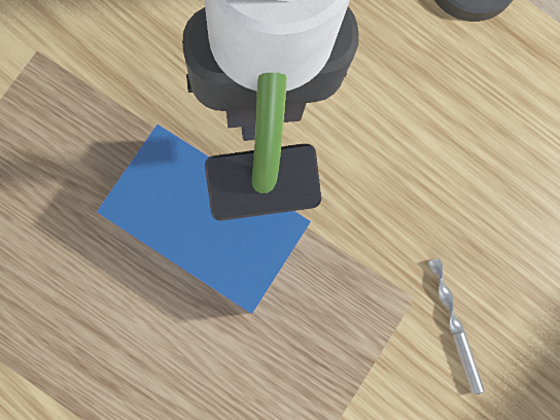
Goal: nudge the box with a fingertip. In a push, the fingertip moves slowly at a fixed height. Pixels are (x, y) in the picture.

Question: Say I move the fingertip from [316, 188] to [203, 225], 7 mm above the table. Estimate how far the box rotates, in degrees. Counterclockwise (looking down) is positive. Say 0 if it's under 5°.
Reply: -15
